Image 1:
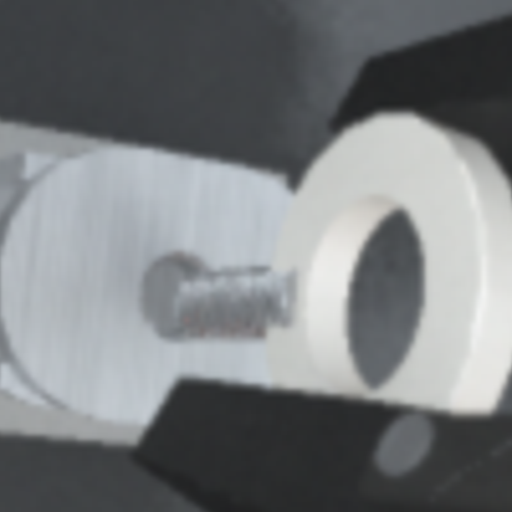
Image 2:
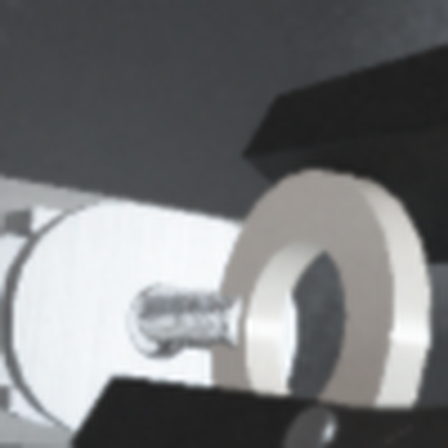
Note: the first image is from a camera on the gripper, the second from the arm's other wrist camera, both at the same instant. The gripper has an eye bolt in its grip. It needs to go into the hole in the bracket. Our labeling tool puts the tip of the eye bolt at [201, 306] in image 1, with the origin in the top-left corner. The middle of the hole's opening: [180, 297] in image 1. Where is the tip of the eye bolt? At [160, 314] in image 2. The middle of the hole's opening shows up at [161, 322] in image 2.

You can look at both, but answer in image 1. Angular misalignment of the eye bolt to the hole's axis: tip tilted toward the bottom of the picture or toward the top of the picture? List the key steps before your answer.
Tip at [201, 306]
50 mm back along its center line: [494, 293]
If it were straight, that would be at [483, 314]
The difference has a component of 20.8 px toward the top of the picture
At about 12.04 px/mm, that's 20.8 / 12.04 = 1.7 mm
Its rear end leans asin(1.7 / 50) = 2° that way, so its tip points toward the bottom of the picture
Final answer: down
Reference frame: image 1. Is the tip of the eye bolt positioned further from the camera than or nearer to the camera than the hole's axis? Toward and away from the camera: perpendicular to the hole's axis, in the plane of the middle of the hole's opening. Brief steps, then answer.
Image 1: tip at [201, 306], hole at [180, 297]
Image 2: tip at [160, 314], hole at [161, 322]
Let g be the gap along the axis, d the offset away from image 1's camera, and s the offset downward in image 1
s ≈ 1.0 mm
In image 1 it looks 2.4 mm out along the axis: 0.46 g + 0.89 d - 0.01 s = 2.4
In image 2 it looks -0.1 mm out along the axis: 0.5 g - 0.87 d - 0.02 s = -0.1
Solving: g = 2.4 mm, d = 1.5 mm
Final answer: further
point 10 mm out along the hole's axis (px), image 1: [222, 297]
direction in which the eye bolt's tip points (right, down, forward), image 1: [-0.37, 0.03, 0.93]
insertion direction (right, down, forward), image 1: [-0.34, -0.01, 0.94]
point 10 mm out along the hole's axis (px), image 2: [200, 323]
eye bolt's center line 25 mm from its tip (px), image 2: [263, 325]
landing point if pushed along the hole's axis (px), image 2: [151, 314]
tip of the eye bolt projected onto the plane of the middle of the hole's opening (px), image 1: [191, 306]
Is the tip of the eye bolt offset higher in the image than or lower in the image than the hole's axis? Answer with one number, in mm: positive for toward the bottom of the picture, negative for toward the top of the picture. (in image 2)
-1.0
